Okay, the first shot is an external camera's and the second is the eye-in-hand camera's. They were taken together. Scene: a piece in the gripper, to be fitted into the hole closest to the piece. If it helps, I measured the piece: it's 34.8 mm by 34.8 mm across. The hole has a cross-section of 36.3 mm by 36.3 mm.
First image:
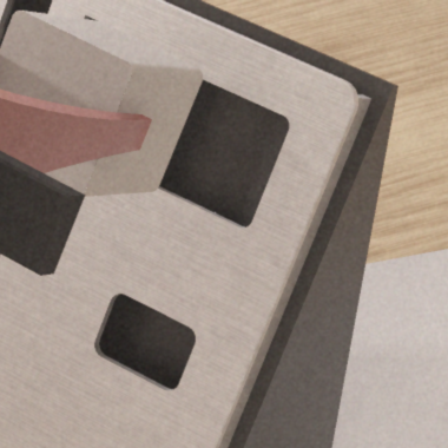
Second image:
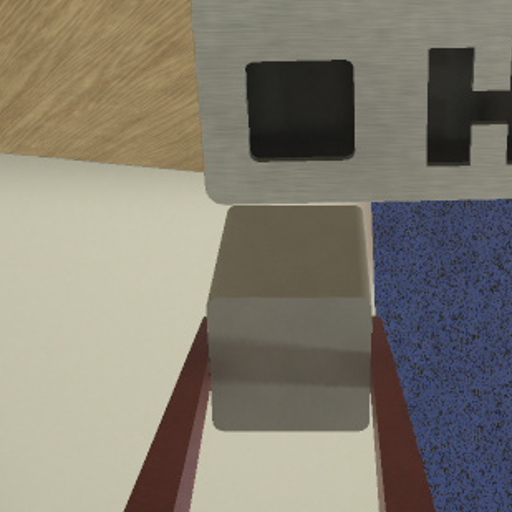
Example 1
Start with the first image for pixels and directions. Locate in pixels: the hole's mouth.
[218, 152]

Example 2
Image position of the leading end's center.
[124, 106]

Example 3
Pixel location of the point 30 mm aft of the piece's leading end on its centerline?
[71, 104]

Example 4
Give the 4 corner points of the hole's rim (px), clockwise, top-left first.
[189, 73], [293, 119], [248, 231], [147, 183]

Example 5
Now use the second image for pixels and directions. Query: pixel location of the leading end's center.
[295, 264]

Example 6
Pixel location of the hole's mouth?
[300, 112]

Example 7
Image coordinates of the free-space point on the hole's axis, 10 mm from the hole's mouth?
[300, 123]

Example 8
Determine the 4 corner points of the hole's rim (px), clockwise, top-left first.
[243, 62], [353, 59], [355, 160], [249, 162]

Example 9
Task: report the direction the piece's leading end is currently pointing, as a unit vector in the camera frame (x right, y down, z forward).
[0.00, -0.35, 0.93]

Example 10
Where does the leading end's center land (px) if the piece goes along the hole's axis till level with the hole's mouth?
[302, 148]

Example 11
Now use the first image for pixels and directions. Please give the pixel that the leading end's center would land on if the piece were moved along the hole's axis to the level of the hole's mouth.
[234, 110]

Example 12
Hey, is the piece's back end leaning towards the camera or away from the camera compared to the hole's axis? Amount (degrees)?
0 degrees

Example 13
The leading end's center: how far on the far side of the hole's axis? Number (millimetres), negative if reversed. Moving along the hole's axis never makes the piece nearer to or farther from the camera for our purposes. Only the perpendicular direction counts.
-5

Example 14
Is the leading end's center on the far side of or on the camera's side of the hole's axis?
camera's side
